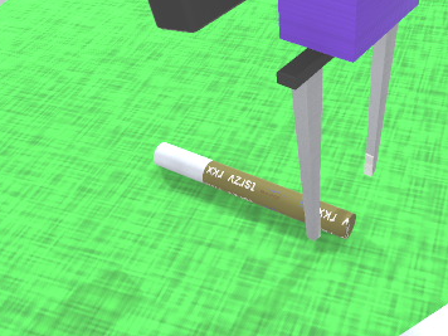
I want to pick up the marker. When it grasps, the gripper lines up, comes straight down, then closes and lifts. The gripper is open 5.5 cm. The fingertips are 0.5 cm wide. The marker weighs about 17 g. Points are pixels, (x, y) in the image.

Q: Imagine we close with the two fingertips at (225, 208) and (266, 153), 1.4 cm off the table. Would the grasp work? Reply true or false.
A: false
